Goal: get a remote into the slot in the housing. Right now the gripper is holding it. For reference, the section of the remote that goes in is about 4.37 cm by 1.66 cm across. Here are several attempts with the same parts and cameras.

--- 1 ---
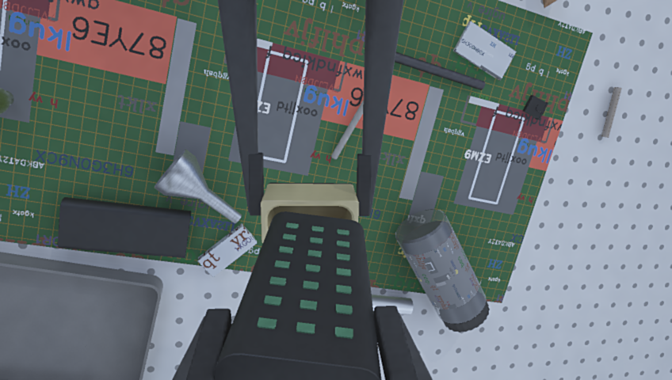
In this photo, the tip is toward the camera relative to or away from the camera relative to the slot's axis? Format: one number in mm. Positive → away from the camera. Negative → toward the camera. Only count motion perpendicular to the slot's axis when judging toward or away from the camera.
-6.8
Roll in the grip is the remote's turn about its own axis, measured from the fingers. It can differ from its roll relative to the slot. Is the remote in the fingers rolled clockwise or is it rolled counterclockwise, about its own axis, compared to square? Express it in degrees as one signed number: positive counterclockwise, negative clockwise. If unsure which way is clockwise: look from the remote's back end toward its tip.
-6
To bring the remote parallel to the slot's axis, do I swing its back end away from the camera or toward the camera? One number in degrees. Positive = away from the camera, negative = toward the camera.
-3
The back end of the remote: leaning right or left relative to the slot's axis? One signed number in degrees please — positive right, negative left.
-3
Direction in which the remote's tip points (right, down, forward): [0.01, -0.31, 0.95]

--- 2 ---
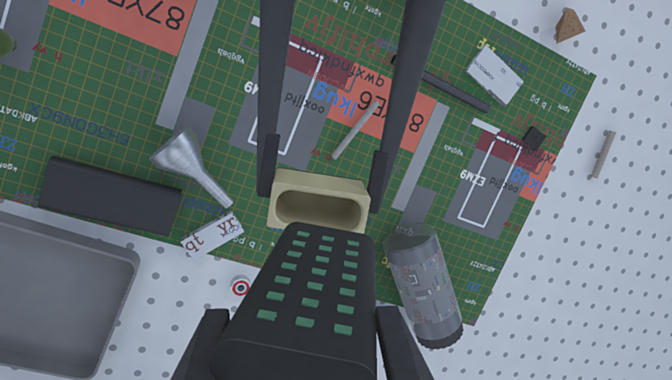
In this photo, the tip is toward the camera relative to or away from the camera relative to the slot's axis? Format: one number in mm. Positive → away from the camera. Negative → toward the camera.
7.3
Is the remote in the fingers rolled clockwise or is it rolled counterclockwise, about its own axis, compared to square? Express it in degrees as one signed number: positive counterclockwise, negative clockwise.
-9
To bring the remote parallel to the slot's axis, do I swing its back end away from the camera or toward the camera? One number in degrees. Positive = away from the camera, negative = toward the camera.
2
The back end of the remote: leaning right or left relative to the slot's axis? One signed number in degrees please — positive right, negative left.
-8
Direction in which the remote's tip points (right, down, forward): [0.07, -0.23, 0.97]

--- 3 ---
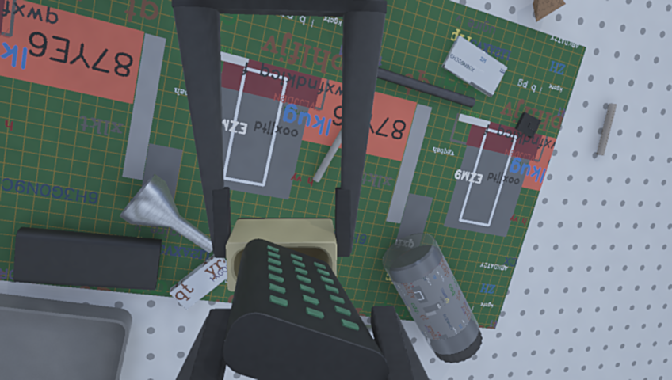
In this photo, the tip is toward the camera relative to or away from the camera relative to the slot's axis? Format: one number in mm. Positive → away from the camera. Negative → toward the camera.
-1.5
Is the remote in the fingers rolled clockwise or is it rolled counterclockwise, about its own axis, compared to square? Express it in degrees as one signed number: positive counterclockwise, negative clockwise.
-21
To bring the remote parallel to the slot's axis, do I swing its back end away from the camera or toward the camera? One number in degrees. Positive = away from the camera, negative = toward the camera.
10
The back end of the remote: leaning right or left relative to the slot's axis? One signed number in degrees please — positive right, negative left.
4
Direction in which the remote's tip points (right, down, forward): [-0.16, -0.08, 0.98]

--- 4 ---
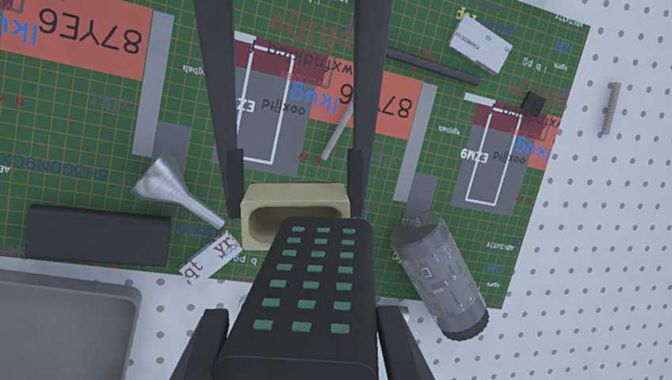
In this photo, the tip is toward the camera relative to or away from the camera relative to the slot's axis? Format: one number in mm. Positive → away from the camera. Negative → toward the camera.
1.9
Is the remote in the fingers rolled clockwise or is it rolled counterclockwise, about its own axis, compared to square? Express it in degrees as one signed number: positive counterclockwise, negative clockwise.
0
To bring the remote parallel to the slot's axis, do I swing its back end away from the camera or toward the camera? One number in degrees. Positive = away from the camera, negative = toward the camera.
-3
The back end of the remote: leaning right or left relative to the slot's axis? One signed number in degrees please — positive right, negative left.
-7
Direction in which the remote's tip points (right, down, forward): [0.06, -0.30, 0.95]

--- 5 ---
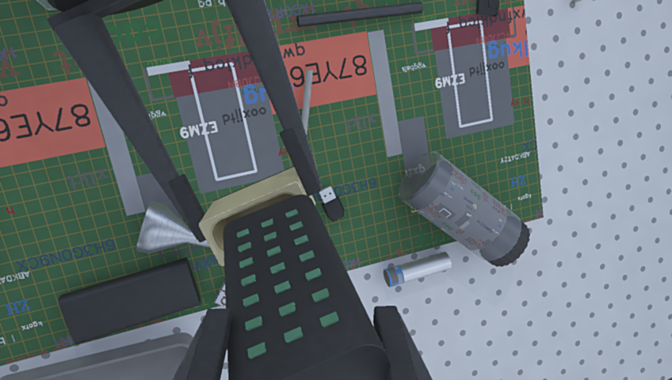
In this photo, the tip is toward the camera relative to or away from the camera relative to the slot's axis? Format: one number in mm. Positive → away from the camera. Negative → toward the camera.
-5.6
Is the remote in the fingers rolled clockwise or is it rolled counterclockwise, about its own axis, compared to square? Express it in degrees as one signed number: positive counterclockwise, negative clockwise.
20
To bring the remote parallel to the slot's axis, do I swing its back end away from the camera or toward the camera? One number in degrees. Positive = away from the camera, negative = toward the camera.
-5
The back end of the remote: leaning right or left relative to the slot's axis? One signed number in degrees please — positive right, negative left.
11
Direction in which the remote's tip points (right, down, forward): [-0.23, -0.37, 0.90]
